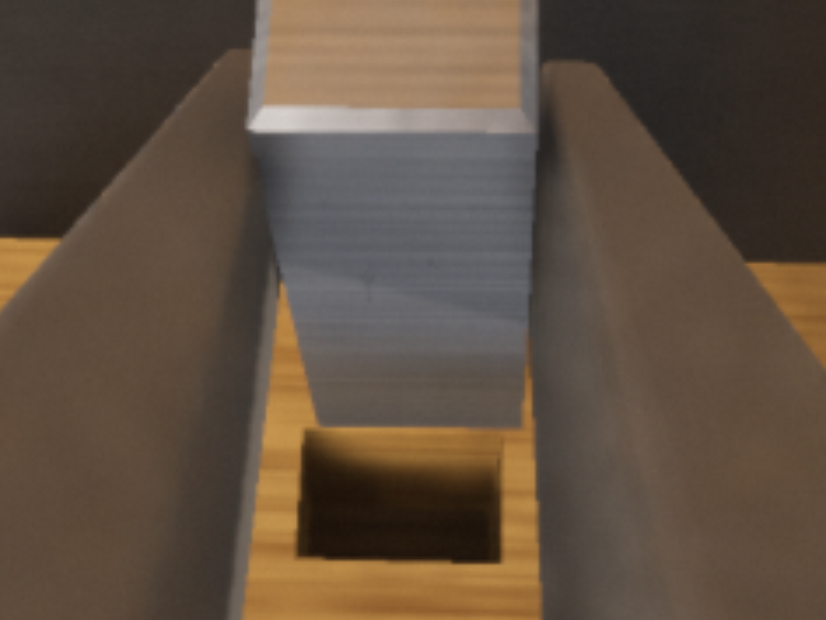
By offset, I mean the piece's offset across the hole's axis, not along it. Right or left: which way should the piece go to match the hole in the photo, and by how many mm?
Left, 1 mm

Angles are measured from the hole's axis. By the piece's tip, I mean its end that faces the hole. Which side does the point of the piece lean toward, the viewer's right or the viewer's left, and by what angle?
The viewer's right, 3°

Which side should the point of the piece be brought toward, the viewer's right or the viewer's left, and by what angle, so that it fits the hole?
The viewer's left, 3°

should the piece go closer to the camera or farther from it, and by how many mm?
closer to the camera, 5 mm
